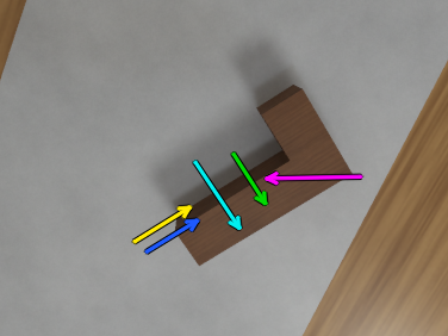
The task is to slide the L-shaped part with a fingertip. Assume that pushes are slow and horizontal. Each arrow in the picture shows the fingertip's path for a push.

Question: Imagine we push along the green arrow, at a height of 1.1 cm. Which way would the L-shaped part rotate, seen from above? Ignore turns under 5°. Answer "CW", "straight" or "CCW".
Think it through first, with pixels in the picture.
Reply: The push goes from (233, 153) to (265, 203).
In the picture, it goes mostly down.
The center of mass is at (267, 179).
The push's line passes left of the center of mass.
Pushing down, left of the center of mass, turns it counterclockwise.
Answer: CCW
